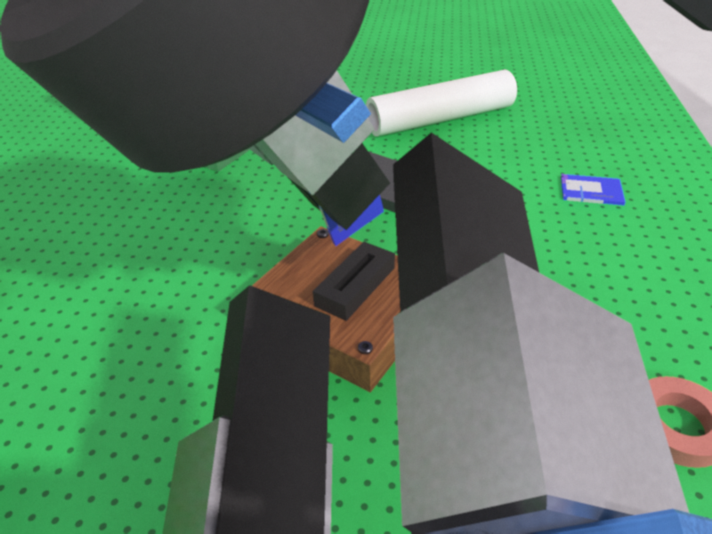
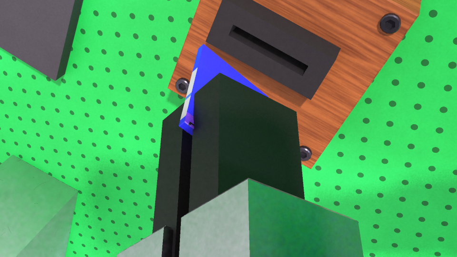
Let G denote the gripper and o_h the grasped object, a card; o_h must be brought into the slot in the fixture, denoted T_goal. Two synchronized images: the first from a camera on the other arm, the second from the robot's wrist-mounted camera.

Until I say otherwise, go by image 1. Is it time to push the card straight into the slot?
No. Tilt the card's back end 10° to the right and 13° further from the camera, pivoting on its leading end. Roll it 22° anticlockwise, as seen from its back end. Move the card 2.1 mm to the left and 3.3 mm nearer to the camera. Then push it straight in.
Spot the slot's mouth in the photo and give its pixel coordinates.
(355, 271)
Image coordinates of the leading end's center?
(358, 227)
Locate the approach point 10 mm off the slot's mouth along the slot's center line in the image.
(354, 252)
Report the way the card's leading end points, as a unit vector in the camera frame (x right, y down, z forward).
[0.20, 0.57, 0.79]
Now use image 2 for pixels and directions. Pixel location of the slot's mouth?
(267, 50)
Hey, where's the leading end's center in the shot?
(234, 73)
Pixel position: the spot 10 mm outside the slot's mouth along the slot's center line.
(258, 64)
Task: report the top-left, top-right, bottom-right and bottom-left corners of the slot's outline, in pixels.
(233, 24), (308, 66), (302, 76), (228, 35)
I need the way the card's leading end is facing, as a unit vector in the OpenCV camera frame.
[0.09, -0.65, 0.76]
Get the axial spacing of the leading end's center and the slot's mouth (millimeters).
19.9
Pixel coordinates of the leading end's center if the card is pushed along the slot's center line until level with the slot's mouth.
(256, 44)
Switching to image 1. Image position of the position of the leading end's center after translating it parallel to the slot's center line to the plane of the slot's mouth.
(360, 266)
